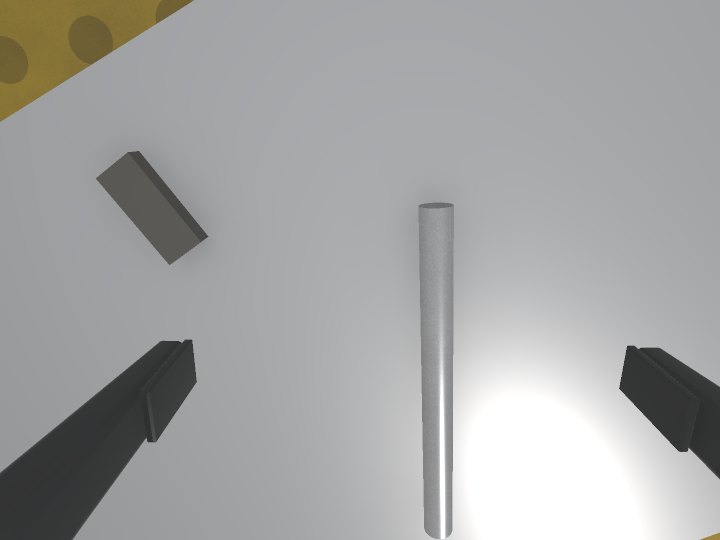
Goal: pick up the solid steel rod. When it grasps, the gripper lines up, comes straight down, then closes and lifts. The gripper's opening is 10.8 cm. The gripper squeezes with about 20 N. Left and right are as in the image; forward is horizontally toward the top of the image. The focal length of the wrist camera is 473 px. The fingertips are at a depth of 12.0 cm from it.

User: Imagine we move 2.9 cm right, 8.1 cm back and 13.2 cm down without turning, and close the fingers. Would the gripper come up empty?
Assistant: No

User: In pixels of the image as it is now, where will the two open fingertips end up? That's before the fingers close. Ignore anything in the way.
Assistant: [341, 379] and [531, 381]

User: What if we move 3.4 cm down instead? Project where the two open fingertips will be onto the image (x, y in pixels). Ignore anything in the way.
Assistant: [232, 310] and [567, 314]

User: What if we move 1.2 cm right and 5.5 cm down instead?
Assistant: [279, 289] and [577, 293]

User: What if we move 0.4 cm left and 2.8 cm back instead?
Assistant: [190, 452] and [589, 459]

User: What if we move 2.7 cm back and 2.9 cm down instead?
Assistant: [234, 392] and [563, 397]

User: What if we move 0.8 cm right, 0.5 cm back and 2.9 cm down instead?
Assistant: [254, 331] and [599, 336]

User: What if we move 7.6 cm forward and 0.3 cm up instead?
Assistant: [151, 26] and [693, 27]
